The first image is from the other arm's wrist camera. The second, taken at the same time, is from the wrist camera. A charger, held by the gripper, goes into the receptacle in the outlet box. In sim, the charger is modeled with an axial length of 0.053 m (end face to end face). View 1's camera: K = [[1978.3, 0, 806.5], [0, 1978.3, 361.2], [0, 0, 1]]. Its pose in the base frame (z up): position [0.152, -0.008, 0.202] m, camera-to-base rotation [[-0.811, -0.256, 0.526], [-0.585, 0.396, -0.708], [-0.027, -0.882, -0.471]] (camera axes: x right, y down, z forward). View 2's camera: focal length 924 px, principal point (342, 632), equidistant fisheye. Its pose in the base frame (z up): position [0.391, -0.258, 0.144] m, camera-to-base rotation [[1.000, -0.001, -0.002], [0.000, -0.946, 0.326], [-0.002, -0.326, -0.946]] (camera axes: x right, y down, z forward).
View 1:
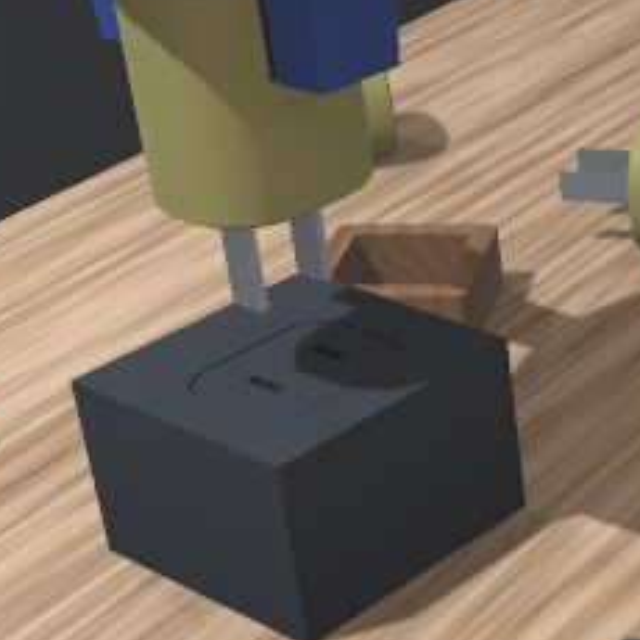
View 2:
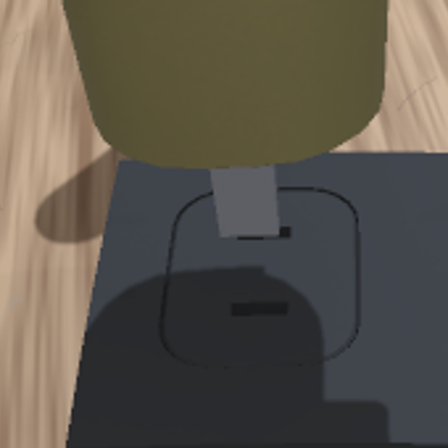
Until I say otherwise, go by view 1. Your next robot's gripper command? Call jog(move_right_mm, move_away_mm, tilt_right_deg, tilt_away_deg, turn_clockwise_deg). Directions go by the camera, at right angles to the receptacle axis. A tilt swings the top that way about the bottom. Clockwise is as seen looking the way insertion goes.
jog(0.1, 0.0, 0, 0, 0)
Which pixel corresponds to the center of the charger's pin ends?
(283, 292)
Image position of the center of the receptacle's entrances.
(297, 367)
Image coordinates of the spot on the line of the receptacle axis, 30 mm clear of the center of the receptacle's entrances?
(267, 192)
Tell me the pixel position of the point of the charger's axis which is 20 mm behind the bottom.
(263, 172)
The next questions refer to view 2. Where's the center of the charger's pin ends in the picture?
(253, 193)
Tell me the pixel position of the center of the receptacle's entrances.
(261, 269)
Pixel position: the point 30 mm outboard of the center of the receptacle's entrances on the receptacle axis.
(240, 78)
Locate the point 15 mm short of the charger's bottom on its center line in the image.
(242, 91)
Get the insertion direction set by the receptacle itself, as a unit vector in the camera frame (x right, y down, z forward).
[0.00, 0.33, 0.95]
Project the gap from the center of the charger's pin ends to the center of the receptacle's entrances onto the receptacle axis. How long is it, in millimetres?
13 mm
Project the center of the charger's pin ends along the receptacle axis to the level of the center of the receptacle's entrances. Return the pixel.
(261, 269)
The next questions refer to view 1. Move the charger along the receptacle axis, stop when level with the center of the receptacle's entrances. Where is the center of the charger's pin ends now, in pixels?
(296, 368)
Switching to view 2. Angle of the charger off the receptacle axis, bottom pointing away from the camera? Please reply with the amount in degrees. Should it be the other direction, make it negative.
0
